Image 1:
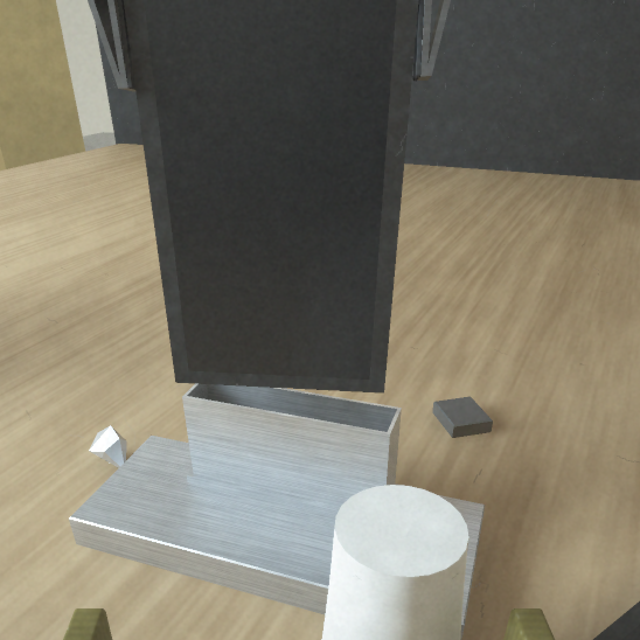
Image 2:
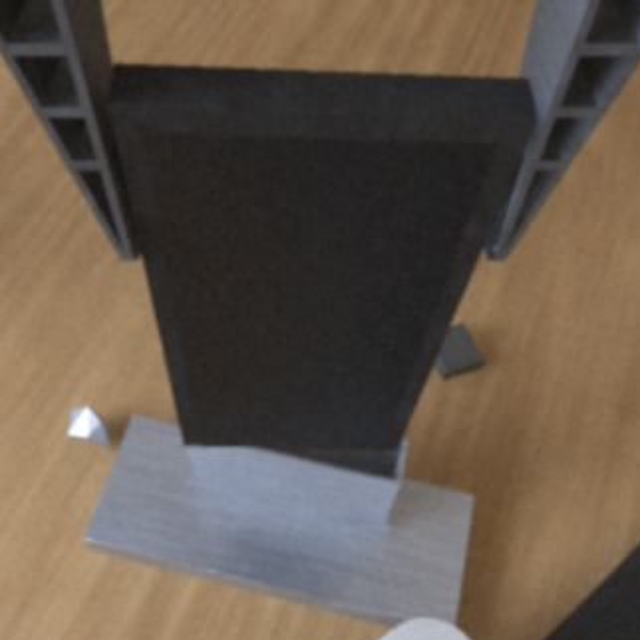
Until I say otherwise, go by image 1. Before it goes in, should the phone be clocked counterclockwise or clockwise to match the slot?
clockwise

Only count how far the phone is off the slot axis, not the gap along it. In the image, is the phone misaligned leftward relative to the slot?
Yes

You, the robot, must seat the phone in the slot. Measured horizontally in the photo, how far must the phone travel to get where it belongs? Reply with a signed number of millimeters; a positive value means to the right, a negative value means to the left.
+2.9 mm

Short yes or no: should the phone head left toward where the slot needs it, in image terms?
No

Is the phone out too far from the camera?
No

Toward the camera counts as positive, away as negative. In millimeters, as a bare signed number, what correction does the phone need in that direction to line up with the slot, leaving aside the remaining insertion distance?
-5.9
